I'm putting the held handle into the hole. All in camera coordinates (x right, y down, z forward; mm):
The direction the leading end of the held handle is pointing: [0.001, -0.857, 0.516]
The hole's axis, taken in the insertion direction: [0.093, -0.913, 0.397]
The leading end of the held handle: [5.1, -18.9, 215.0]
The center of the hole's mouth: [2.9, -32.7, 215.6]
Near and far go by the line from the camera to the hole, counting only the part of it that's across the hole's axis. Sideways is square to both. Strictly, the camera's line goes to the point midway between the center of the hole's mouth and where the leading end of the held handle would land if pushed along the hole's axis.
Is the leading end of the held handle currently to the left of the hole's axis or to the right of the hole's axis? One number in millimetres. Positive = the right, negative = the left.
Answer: 4
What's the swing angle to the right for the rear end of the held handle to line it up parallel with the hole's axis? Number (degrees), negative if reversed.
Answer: -5.0
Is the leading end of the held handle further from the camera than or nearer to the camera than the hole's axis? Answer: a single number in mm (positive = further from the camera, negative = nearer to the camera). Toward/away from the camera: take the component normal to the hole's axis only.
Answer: 5
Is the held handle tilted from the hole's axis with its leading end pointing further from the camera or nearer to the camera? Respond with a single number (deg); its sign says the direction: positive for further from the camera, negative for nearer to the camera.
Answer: 7.8
